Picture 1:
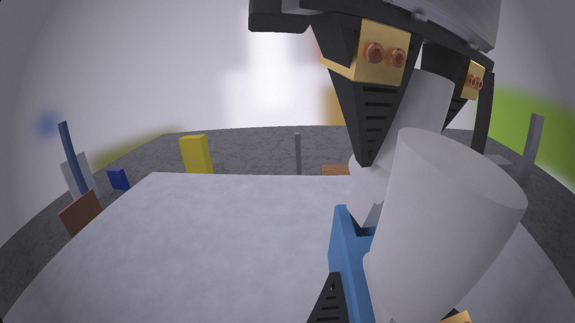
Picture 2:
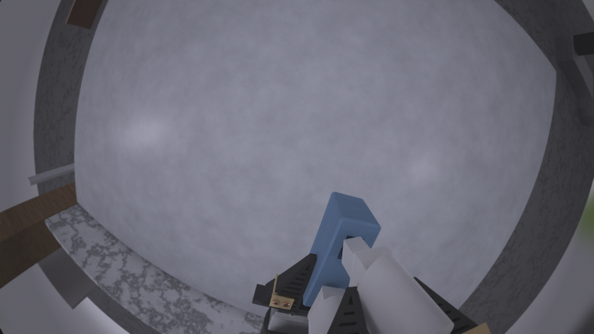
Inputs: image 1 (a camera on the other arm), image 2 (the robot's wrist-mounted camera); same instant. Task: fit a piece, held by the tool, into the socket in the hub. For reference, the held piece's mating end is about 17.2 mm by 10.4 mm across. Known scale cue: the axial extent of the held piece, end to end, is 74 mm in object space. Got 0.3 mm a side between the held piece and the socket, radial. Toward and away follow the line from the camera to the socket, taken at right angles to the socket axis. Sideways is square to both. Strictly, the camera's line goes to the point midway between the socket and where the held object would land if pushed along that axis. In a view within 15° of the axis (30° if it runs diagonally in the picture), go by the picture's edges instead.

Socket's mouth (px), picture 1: [363, 223]
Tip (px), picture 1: [360, 216]
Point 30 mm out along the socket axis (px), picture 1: [374, 172]
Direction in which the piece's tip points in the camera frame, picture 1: [-0.22, 0.90, 0.38]
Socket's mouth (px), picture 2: [350, 249]
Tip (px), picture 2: [350, 249]
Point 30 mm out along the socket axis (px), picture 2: [361, 283]
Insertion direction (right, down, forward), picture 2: [0.03, -0.23, 0.97]
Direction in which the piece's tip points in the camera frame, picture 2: [-0.19, -0.26, 0.95]
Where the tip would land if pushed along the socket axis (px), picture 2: [349, 246]
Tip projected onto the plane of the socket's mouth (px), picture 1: [359, 221]
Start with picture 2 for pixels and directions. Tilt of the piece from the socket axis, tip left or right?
Left
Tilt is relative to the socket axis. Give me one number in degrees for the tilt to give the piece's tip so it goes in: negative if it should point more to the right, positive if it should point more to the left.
-11°
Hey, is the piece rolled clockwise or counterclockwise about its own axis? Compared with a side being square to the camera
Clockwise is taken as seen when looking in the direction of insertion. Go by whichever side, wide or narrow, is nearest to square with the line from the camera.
Clockwise
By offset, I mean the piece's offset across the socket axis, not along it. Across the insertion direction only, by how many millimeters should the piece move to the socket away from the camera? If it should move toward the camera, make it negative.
+2.6 mm
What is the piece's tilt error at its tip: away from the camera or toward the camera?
The tip is off by 7° toward the camera.
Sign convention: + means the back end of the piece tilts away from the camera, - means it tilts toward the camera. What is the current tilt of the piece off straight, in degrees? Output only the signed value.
+7
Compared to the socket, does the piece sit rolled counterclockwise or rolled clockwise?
Counterclockwise
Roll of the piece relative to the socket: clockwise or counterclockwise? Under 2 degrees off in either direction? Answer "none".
Counterclockwise
